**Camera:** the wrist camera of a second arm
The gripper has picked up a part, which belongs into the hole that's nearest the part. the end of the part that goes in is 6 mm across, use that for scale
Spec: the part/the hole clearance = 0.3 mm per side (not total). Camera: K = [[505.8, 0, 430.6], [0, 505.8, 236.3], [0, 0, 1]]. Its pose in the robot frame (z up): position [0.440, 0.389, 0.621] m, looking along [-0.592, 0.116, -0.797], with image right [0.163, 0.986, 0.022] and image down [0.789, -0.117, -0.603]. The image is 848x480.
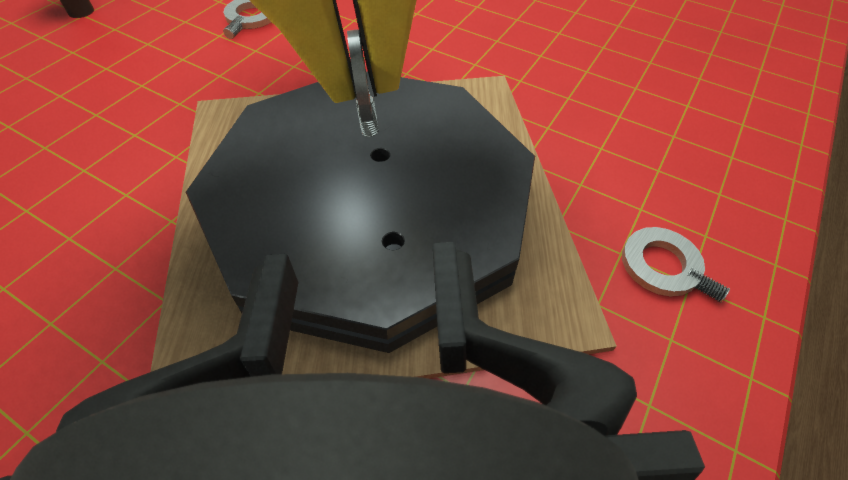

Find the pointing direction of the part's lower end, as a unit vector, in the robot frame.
[0.00, 0.06, -1.00]
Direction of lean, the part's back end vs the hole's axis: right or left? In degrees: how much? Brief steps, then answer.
Lower end at (370, 131)
30 mm back along its center line: (356, 53)
If it were straight, that would be at (362, 52)
The difference has a component of 5.9 px left
At about 3.42 px/mm, that's 5.9 / 3.42 = 1.7 mm
Its back end leans asin(1.7 / 30) = 3° that way, so its lower end points right
Final answer: left, 3 degrees
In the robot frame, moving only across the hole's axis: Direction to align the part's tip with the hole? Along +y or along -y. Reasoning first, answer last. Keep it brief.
Move right ≈ 2.8 mm, along [0.04, 1.00, 0.00]
Move farther from the camera ≈ -0.2 mm, along [-1.00, 0.04, 0.00]
y: 2.8 × 1.0 + -0.2 × 0.04 = 2.8 mm
Final answer: +y
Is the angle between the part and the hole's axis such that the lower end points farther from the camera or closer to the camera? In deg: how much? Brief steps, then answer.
If it were straight, the part would be seen about 49° from end-on
It's seen about 49° from end-on
Its back end leans 49 - 49 = 0°
Final answer: 0 degrees
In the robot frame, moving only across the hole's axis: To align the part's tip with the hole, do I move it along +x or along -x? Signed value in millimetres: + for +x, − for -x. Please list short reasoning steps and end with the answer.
Move right ≈ 2.8 mm, along [0.04, 1.00, 0.00]
Move farther from the camera ≈ -0.2 mm, along [-1.00, 0.04, 0.00]
x: 2.8 × 0.04 + -0.2 × -1.0 = 0.3 mm
Final answer: +0.3
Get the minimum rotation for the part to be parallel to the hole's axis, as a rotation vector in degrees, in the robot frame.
[-3, 0, 0]
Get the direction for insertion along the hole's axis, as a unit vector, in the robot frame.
[0.00, 0.00, -1.00]
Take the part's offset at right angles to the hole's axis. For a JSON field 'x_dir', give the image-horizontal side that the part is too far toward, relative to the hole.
left
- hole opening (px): (380, 154)
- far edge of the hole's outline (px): (379, 148)
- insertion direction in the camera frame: [-0.02, 0.60, 0.80]
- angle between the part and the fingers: 3 degrees
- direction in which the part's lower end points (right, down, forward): [0.03, 0.59, 0.80]
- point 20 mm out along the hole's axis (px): (376, 110)
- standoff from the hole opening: 11.0 mm
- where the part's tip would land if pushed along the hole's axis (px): (372, 154)
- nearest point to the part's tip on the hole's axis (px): (378, 131)
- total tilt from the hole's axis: 3 degrees
